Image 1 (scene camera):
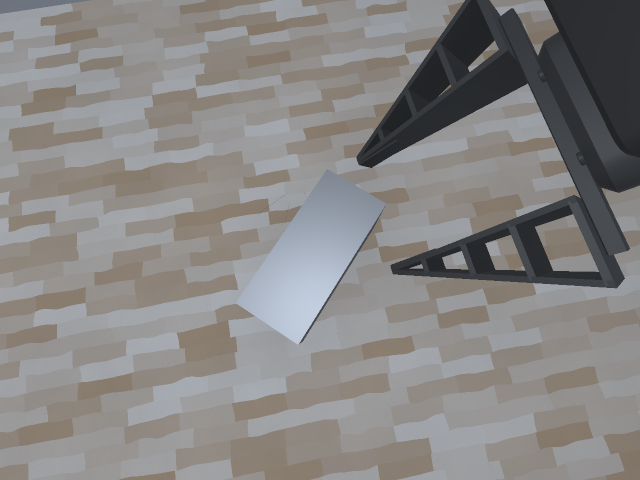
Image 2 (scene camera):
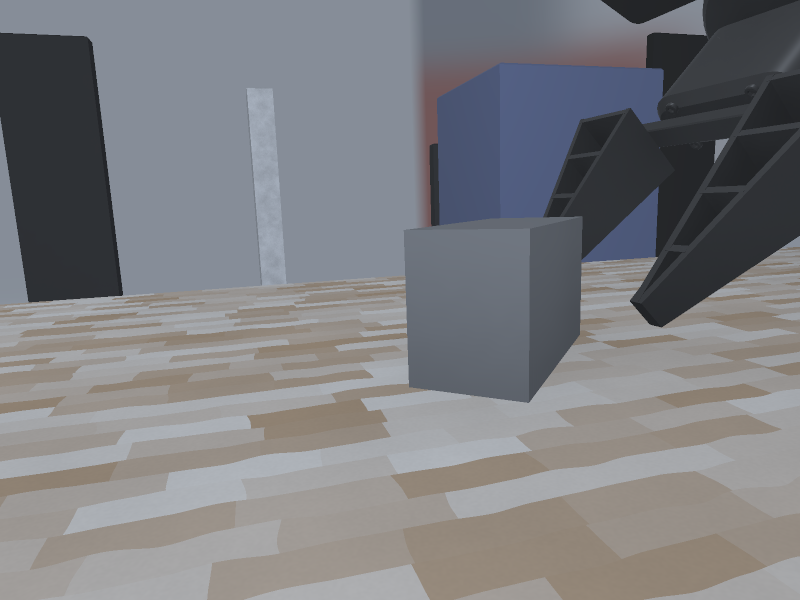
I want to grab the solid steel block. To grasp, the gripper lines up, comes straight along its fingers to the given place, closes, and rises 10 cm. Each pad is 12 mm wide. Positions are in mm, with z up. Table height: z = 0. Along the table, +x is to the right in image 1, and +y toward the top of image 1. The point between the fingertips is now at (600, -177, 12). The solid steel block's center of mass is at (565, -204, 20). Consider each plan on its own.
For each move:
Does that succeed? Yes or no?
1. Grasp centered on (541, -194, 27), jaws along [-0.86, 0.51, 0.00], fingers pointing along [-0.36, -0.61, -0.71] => No
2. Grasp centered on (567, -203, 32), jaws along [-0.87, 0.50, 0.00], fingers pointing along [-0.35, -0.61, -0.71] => Yes
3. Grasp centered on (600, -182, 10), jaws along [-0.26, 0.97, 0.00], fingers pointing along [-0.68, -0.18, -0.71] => No
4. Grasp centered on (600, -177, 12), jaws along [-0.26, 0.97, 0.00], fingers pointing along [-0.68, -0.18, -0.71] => No
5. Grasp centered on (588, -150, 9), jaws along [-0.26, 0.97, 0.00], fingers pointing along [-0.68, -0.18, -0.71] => No
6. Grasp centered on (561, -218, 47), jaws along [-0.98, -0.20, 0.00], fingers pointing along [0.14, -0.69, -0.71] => No
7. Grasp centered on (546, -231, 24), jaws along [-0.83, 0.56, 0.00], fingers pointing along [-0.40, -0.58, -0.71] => Yes
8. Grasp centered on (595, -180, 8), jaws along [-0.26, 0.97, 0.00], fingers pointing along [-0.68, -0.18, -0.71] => No
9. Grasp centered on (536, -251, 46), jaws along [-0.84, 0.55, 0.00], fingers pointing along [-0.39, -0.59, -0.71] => No
